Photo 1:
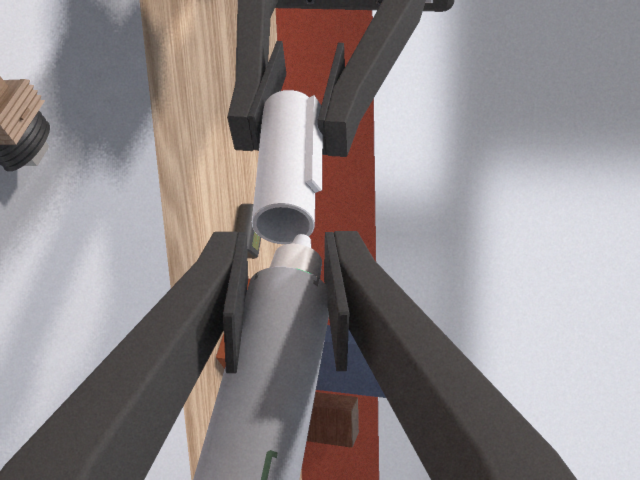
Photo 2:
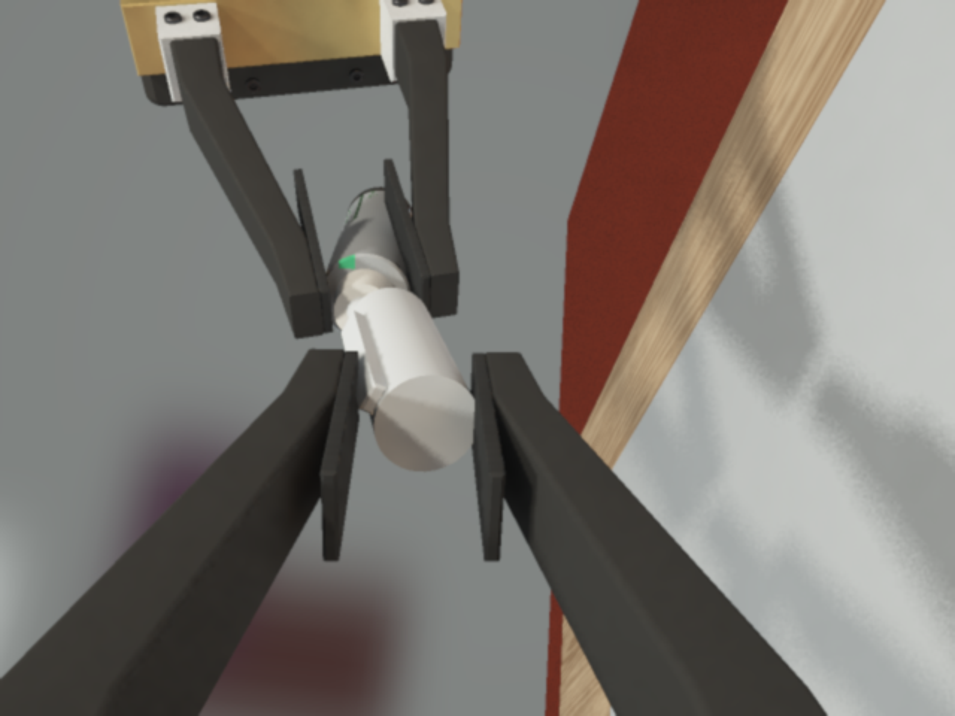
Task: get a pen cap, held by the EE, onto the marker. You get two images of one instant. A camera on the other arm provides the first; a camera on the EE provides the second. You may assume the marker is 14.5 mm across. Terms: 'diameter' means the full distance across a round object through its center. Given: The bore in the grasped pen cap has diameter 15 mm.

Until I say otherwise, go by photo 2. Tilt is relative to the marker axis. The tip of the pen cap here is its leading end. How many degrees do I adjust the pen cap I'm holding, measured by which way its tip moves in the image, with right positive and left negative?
9°
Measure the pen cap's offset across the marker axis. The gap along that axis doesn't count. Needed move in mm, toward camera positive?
-1.2 mm
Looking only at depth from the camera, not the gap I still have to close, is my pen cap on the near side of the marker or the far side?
It's on the near side.
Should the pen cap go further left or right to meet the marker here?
left
